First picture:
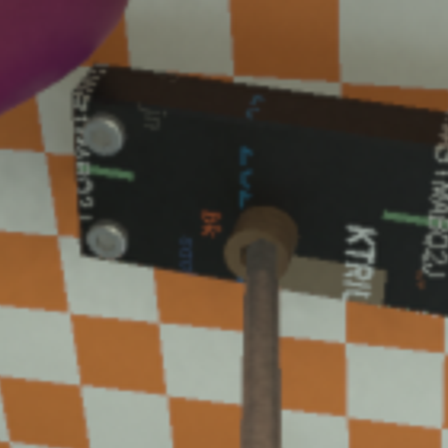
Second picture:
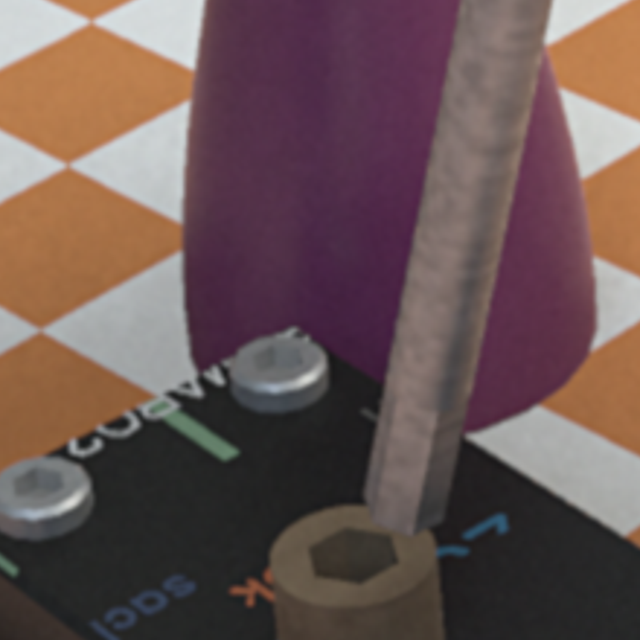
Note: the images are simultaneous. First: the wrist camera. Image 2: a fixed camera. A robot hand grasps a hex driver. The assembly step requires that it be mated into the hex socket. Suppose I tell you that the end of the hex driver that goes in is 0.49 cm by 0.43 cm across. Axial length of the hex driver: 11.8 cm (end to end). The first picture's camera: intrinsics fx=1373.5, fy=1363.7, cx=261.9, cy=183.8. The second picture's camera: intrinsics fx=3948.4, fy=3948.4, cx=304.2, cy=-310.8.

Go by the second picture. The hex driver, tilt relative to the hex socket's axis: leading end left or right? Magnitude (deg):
12.6 degrees left
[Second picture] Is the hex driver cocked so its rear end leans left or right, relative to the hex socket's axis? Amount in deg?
12.6 degrees right
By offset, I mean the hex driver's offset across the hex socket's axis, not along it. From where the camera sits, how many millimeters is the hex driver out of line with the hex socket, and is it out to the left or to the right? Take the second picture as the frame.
3 mm, to the right
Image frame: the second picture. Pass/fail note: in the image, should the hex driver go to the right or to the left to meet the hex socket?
To the left
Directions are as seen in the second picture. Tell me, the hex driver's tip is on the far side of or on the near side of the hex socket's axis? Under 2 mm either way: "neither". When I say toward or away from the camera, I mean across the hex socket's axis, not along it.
neither
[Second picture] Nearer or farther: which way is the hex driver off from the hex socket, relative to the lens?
Farther
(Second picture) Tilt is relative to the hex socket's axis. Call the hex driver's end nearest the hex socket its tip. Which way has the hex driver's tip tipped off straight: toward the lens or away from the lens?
Away from the lens, by 7.2°.
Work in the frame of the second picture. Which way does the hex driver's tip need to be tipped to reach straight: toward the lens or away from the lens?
Toward the lens, by 7.2°.
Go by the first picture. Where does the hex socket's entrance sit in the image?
[256, 257]
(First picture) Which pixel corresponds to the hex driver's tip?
[261, 251]
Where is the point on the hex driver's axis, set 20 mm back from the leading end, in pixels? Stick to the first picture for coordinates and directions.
[261, 323]
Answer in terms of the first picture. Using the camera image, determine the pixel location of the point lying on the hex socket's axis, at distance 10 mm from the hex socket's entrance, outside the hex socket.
[240, 296]
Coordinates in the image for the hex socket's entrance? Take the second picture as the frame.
[353, 555]
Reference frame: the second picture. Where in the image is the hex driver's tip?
[402, 511]
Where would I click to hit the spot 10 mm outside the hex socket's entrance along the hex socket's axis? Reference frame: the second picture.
[339, 415]
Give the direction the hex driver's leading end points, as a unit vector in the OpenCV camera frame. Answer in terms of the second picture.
[-0.14, 0.85, 0.50]
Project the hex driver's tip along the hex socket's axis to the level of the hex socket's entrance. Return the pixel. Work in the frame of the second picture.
[405, 542]
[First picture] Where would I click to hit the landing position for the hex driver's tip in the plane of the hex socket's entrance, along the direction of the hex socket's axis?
[265, 242]
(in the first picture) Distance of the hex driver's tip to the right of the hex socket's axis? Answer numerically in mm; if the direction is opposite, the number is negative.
0
